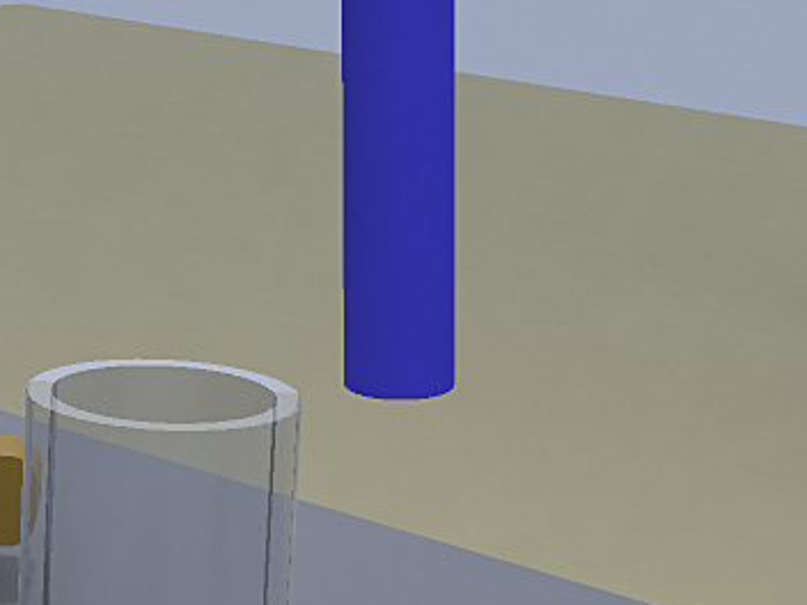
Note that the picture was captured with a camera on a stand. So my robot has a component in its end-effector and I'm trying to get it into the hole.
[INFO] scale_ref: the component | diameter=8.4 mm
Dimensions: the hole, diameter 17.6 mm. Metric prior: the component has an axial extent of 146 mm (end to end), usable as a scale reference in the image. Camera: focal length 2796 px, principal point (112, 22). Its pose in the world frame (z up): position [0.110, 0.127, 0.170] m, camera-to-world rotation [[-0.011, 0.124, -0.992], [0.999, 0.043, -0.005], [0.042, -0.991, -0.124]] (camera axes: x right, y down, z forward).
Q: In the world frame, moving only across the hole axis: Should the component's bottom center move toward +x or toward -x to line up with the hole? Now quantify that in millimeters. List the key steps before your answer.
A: Move to the right ≈ -18.0 mm, along [0.06, 1.00, 0.00]
Move further from the camera ≈ 2.2 mm, along [-1.00, 0.06, 0.00]
x: -18.0 × 0.06 + 2.2 × -1.0 = -3.3 mm
Answer: 3.3 mm -x

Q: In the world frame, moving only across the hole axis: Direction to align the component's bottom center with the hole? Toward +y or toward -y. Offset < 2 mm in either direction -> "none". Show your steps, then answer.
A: Move to the right ≈ -18.0 mm, along [0.06, 1.00, 0.00]
Move further from the camera ≈ 2.2 mm, along [-1.00, 0.06, 0.00]
y: -18.0 × 1.0 + 2.2 × 0.06 = -17.9 mm
Answer: -y

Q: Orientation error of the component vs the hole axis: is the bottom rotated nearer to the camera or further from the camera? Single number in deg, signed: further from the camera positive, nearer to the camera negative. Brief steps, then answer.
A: If it were straight, the component would be seen about 76° from end-on
It's seen about 73° from end-on
Its top leans 76 - 73 = 3° nearer to the camera, so its bottom points further from the camera
Answer: 3

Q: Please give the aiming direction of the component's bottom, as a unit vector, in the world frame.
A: [-0.05, 0.06, -1.00]

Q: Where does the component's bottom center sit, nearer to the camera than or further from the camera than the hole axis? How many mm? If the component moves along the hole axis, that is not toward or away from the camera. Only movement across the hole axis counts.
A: 2.2 mm nearer

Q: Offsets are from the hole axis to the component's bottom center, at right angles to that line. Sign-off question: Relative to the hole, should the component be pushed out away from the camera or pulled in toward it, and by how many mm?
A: Out away from the camera, 2.2 mm

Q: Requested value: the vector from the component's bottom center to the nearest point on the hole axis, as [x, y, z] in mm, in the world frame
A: [-3.3, -17.8, 0.0]
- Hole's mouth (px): (164, 393)
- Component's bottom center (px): (398, 383)
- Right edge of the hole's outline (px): (277, 399)
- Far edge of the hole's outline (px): (170, 365)
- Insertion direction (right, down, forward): [-0.04, 0.99, 0.12]
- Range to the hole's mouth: 22.0 cm
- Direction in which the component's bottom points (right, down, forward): [0.02, 0.99, 0.17]
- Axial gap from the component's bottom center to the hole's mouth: 2.4 mm
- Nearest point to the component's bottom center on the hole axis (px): (165, 362)
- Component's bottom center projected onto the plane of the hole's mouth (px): (397, 414)
